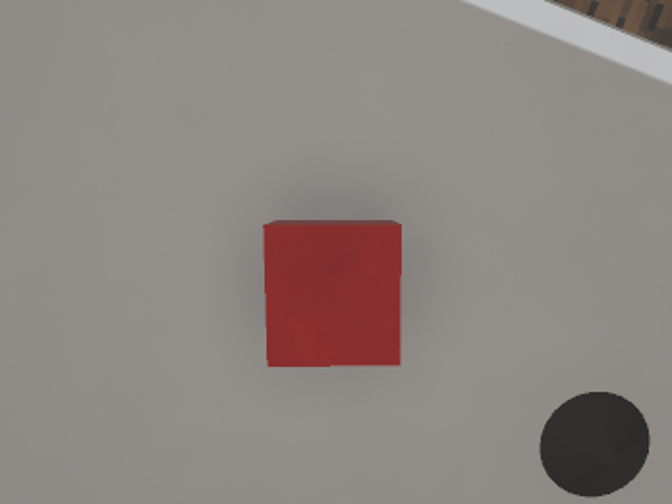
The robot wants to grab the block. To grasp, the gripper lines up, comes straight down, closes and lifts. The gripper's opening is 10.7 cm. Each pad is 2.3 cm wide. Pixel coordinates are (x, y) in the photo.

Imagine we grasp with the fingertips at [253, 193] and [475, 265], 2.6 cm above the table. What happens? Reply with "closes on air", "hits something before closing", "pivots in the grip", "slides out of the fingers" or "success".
success
